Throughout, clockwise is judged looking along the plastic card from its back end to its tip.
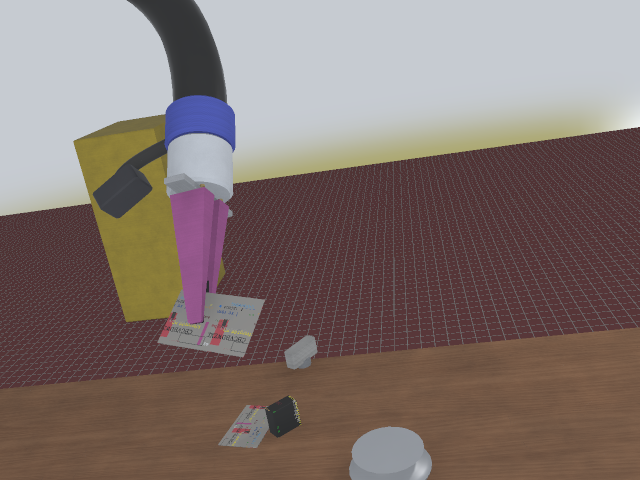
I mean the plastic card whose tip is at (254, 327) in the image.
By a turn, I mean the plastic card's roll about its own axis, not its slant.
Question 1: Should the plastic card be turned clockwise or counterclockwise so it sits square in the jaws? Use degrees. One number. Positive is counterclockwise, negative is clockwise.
-15
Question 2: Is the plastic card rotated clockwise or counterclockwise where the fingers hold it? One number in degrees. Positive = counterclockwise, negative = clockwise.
+15
